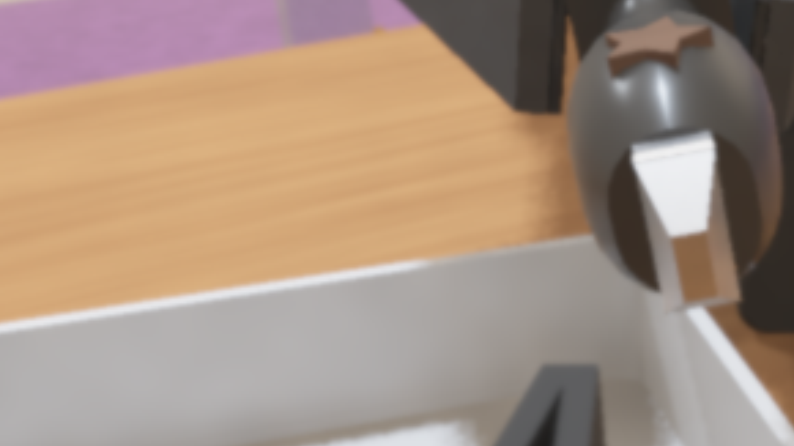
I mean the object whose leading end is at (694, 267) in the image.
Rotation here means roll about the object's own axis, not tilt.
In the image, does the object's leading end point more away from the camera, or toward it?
Toward
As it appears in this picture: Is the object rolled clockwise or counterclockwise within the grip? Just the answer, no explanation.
Counterclockwise
